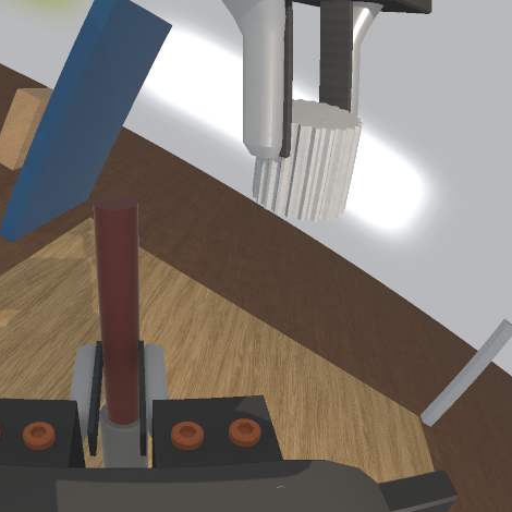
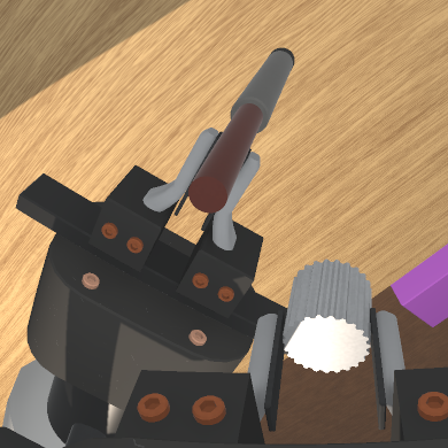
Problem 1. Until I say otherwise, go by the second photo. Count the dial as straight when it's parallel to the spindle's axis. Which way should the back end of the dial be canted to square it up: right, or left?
It should be canted right.
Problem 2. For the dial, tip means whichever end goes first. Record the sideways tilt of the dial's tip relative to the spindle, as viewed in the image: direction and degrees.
Right, 2°
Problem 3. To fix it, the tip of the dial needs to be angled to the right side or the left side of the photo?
It needs to be angled to the left side.
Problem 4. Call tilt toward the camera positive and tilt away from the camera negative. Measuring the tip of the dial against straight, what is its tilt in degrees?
+7°
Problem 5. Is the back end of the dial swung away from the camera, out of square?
Yes
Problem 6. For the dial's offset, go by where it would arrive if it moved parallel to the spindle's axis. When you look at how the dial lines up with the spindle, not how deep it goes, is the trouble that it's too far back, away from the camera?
Yes
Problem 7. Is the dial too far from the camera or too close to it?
Too far from the camera, by 14.8 mm.
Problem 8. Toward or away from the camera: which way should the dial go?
Toward the camera
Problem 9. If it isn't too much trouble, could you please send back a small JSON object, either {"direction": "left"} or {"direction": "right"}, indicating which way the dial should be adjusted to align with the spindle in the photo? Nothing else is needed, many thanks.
{"direction": "left"}
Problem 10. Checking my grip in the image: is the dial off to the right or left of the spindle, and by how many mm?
Right, 29.0 mm
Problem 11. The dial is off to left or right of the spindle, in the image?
Right
